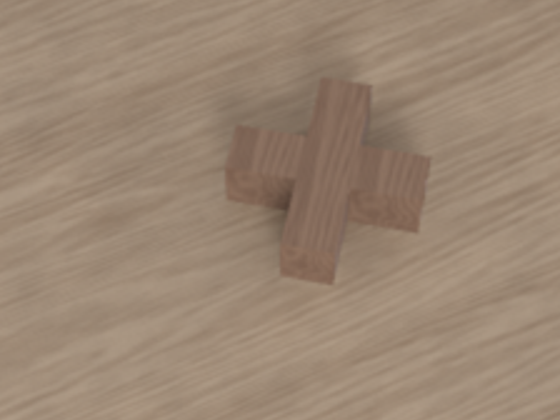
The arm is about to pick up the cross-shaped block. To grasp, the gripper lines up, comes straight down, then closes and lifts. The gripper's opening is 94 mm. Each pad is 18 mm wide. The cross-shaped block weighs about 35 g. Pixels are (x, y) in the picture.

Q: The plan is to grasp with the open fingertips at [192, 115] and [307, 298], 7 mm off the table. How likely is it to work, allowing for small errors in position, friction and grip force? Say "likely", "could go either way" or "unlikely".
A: unlikely
